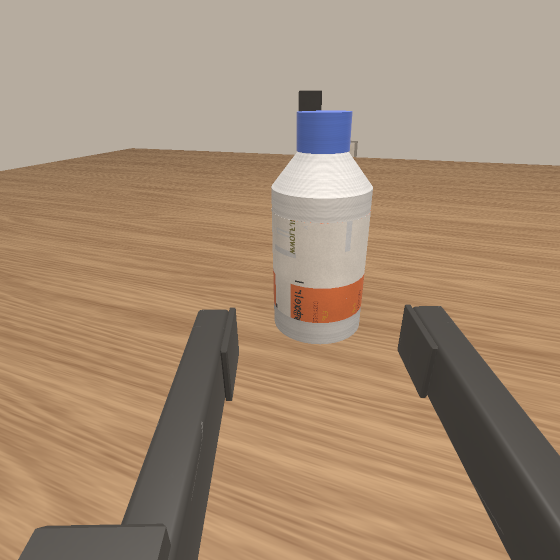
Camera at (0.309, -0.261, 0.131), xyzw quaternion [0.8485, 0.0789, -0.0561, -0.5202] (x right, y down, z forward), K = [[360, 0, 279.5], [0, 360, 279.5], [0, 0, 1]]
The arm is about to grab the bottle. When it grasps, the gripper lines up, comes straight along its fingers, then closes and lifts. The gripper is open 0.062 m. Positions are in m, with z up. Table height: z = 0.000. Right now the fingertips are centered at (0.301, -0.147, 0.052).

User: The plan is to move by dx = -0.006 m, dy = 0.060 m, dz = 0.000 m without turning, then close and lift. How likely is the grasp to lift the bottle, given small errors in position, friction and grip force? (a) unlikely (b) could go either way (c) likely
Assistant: a

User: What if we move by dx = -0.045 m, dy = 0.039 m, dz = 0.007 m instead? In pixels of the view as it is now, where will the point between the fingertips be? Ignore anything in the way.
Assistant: (235, 263)

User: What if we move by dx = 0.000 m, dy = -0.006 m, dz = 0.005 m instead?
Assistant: (318, 326)

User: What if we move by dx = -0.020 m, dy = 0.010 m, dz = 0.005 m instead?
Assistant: (271, 300)

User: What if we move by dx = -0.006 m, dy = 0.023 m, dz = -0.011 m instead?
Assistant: (310, 318)
